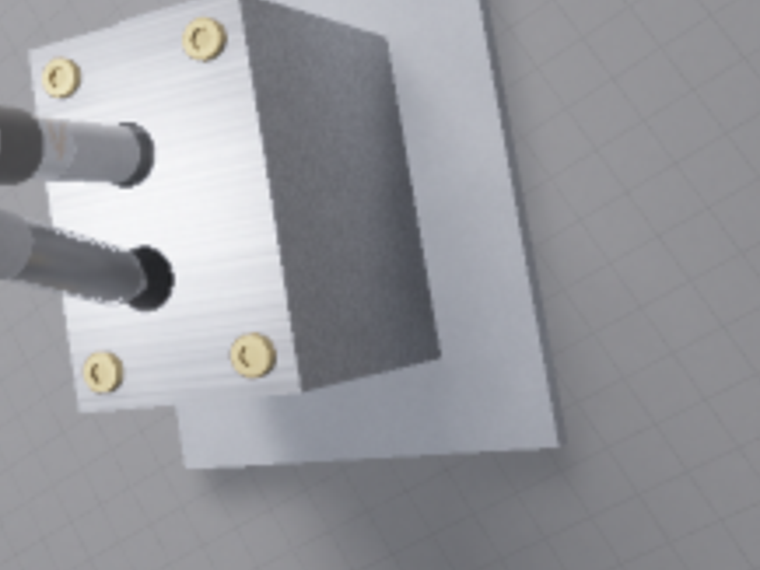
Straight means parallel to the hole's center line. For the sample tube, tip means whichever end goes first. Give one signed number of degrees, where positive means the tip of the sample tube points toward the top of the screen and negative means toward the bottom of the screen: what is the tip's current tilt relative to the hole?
-10
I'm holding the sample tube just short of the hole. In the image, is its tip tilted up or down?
Down
